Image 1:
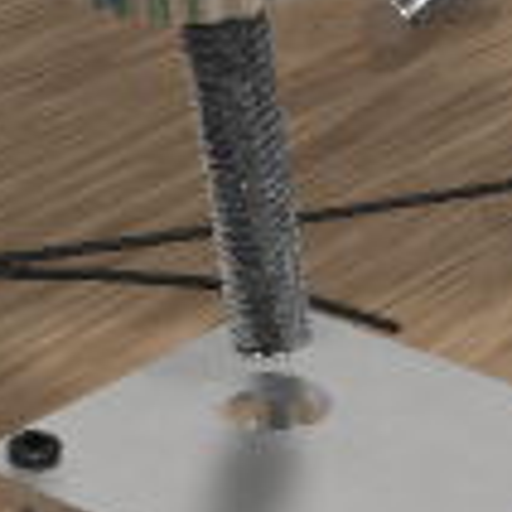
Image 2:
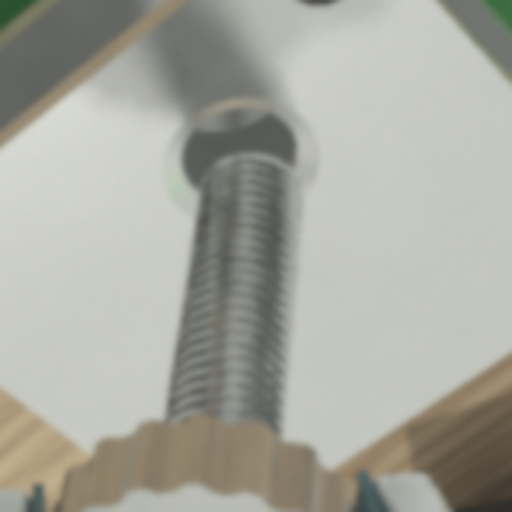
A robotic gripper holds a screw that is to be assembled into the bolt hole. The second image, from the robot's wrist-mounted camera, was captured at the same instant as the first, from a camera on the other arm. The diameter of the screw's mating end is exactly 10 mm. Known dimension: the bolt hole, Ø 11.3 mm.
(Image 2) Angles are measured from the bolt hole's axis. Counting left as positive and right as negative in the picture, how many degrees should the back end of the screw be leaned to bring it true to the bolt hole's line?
-12°

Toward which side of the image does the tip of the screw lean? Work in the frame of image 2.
Right

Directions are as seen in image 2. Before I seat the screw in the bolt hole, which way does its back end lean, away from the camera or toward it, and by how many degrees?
Toward the camera, by 3 degrees.

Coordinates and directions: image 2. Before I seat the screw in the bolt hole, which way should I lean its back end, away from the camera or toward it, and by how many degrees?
Away from the camera, by 3 degrees.

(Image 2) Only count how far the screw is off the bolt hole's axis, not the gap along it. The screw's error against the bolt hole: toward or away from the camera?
Toward
